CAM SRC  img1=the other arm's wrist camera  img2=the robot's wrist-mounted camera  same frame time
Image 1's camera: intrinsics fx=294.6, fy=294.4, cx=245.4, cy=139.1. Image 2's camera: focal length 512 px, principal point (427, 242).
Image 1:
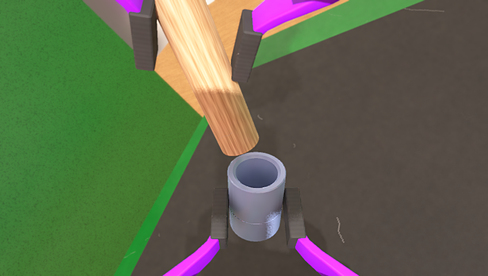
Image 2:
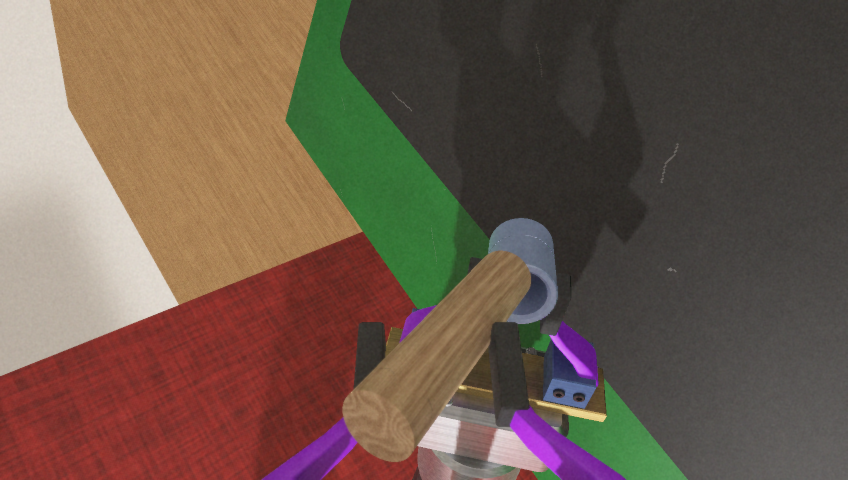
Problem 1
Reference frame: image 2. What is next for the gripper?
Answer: Tilt the held round peg's back end 18.6° right and 6.2° away from the camera, pivoting on its tip. Shift the held round peg 5.1 mm right and 11.6 mm away from the camera. Then slide it straight in.
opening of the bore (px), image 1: (256, 170)
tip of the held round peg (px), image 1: (240, 142)
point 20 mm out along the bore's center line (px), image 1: (258, 131)
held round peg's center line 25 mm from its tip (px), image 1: (218, 92)
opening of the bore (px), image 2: (520, 295)
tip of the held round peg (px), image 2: (504, 275)
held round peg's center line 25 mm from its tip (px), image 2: (472, 314)
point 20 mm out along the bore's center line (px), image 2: (519, 334)
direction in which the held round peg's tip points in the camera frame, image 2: [0.47, -0.36, 0.80]
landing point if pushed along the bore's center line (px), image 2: (505, 265)
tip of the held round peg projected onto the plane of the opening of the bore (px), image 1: (240, 153)
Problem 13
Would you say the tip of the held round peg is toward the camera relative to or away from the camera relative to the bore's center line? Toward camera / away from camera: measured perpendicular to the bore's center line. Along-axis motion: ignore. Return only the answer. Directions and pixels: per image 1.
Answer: away
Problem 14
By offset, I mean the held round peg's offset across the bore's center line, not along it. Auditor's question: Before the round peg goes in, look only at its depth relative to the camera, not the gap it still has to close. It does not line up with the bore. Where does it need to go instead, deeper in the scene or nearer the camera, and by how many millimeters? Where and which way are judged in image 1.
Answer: Nearer the camera, 10.4 mm
